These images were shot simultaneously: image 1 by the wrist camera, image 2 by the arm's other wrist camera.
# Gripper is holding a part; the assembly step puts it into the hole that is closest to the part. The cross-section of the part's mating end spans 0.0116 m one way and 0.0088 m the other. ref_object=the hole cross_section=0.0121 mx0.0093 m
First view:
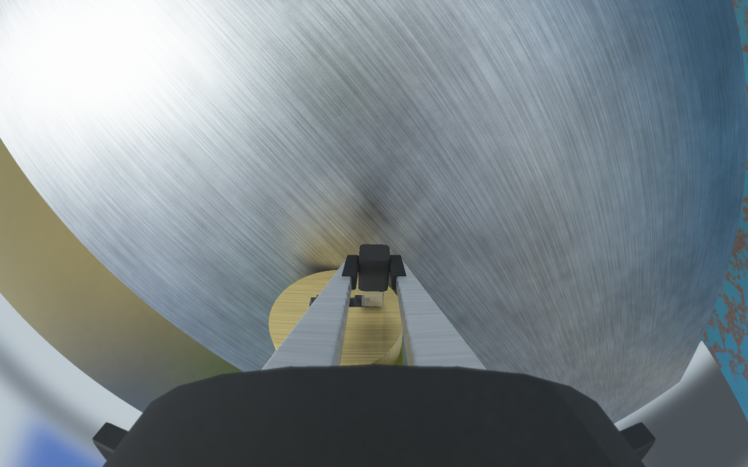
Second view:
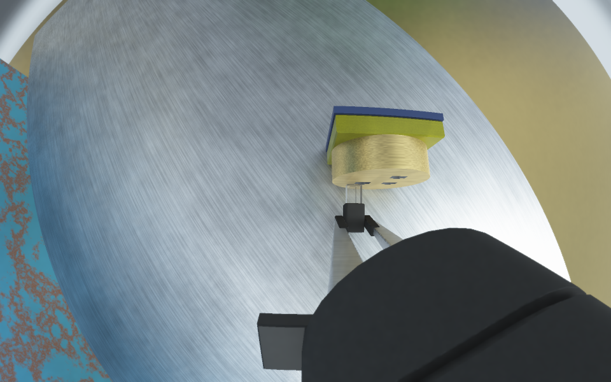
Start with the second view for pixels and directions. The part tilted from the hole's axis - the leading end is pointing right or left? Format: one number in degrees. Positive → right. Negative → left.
2
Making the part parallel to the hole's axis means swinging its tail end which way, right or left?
Right
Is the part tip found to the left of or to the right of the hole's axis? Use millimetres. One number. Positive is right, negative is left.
-6.8
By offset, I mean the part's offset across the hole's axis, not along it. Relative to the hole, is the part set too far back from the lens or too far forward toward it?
Too far forward toward the lens, 3.2 mm.
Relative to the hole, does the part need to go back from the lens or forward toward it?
Back from the lens, 3.2 mm.
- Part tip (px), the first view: (372, 302)
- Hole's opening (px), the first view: (359, 302)
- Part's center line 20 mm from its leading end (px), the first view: (373, 276)
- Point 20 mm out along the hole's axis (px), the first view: (358, 276)
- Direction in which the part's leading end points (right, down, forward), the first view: [-0.04, 0.81, 0.58]
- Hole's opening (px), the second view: (362, 183)
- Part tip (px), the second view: (353, 185)
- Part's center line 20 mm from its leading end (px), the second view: (353, 210)
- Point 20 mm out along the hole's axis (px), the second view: (363, 208)
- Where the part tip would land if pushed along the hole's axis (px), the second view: (353, 182)
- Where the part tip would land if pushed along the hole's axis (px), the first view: (372, 304)
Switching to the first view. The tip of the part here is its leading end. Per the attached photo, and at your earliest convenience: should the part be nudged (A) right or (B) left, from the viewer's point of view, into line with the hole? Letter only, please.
B
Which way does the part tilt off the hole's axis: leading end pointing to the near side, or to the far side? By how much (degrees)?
Far side, 2°
